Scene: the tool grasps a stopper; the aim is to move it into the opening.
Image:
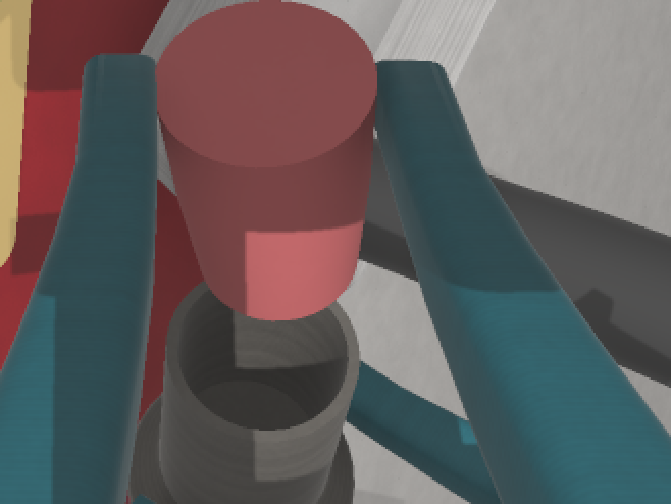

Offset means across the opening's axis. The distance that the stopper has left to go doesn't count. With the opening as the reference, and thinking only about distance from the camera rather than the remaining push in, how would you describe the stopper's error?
Further from the camera than the target
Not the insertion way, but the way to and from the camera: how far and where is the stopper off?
1.9 mm too far from the camera
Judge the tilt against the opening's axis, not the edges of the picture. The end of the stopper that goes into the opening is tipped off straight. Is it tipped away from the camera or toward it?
toward
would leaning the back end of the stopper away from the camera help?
no
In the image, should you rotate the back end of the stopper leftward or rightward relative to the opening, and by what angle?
Rightward, 8°
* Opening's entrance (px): [262, 349]
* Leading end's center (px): [278, 252]
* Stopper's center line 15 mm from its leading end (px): [270, 161]
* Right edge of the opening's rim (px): [347, 367]
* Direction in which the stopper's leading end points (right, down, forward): [0.12, 0.67, 0.73]
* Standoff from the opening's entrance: 17.5 mm
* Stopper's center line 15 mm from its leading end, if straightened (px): [293, 168]
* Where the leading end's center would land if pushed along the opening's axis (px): [263, 334]
